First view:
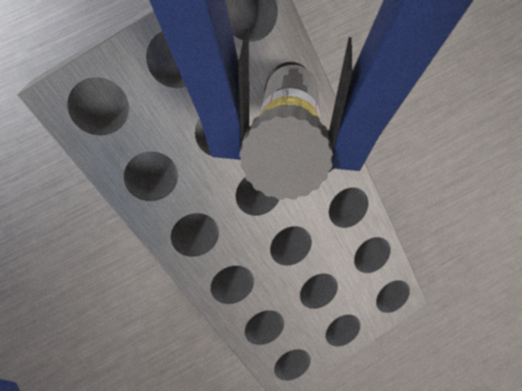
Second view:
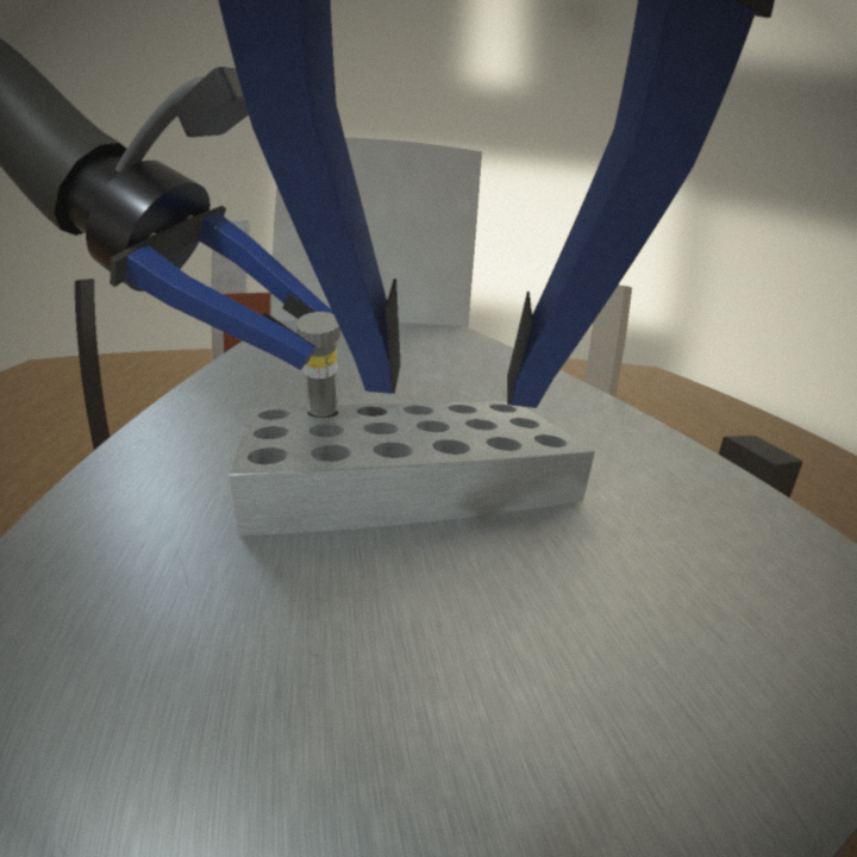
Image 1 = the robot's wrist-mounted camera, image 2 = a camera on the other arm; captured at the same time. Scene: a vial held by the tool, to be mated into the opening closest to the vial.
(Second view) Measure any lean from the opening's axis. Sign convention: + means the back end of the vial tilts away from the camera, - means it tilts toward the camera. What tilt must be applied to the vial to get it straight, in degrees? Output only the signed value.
+24

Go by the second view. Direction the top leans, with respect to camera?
Toward the camera.

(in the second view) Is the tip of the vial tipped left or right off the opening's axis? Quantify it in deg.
right, 3°

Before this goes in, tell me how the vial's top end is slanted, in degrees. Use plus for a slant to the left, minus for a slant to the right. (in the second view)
+3°

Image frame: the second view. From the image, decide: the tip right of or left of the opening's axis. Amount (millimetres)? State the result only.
0.0 mm
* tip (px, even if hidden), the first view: (292, 90)
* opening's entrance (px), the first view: (289, 88)
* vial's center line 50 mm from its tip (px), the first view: (287, 139)
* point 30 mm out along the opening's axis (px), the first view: (319, 102)
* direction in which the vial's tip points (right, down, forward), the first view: [0.09, -0.50, 0.86]
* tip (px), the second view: (323, 407)
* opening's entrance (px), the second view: (323, 412)
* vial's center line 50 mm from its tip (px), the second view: (319, 344)
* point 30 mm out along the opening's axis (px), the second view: (323, 369)
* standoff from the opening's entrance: 3.9 mm
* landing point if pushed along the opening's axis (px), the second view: (323, 412)
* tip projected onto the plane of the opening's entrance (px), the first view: (289, 88)

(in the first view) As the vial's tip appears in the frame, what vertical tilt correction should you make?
Tip tilted down

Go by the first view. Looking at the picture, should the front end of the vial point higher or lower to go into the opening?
lower

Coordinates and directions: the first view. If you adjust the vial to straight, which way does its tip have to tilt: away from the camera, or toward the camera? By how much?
Toward the camera, 18 degrees

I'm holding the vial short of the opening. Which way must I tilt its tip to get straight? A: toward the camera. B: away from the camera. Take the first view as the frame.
A
